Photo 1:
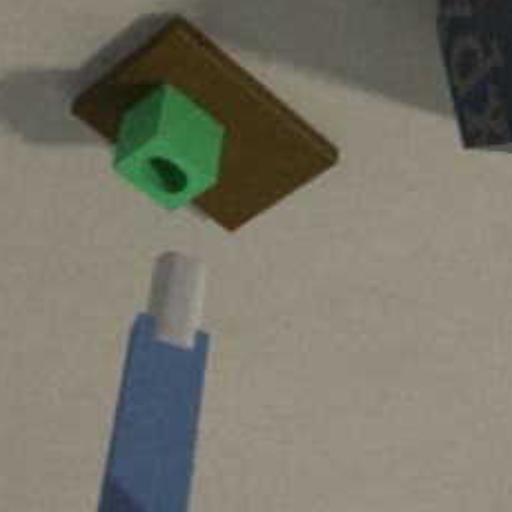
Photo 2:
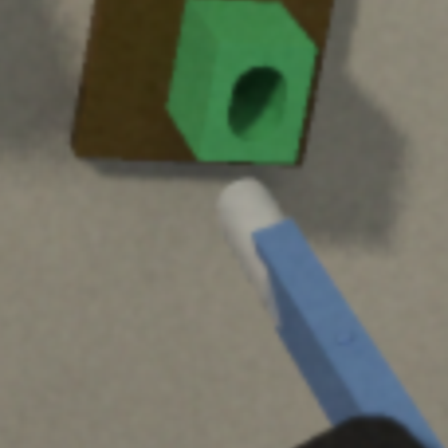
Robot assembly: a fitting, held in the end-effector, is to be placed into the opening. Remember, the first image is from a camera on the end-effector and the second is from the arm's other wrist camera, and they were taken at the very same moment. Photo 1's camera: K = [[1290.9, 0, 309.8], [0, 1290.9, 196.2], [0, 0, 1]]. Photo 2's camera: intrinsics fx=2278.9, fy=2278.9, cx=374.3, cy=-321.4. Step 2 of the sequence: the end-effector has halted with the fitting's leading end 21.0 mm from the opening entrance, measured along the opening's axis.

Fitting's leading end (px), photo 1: [180, 265]
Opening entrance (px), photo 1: [164, 175]
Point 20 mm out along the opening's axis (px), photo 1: [143, 287]
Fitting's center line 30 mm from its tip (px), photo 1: [146, 483]
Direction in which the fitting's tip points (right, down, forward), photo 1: [0.04, -0.69, 0.73]
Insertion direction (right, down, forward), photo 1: [0.04, -0.69, 0.73]
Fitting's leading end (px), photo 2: [245, 213]
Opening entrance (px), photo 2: [257, 103]
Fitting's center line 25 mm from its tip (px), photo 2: [349, 379]
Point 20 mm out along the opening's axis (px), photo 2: [329, 205]
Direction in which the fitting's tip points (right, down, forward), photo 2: [-0.33, -0.22, 0.92]
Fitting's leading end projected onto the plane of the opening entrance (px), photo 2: [177, 104]
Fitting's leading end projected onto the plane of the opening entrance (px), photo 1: [199, 147]
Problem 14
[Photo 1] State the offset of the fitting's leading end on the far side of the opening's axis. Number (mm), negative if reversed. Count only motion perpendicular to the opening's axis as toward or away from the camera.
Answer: -6
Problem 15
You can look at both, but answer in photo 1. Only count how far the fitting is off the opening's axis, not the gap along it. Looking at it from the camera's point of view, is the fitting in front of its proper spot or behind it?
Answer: front
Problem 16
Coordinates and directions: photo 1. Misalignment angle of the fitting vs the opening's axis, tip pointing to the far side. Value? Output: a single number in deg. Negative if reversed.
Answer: 0
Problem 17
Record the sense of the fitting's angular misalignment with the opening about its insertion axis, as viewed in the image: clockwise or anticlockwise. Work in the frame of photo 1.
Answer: anticlockwise
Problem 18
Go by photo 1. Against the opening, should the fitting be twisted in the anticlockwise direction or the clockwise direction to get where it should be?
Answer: clockwise
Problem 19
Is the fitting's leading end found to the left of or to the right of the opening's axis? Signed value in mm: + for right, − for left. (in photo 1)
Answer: 4
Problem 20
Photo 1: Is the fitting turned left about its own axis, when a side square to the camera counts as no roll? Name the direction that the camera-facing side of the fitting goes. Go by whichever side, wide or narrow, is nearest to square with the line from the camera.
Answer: No
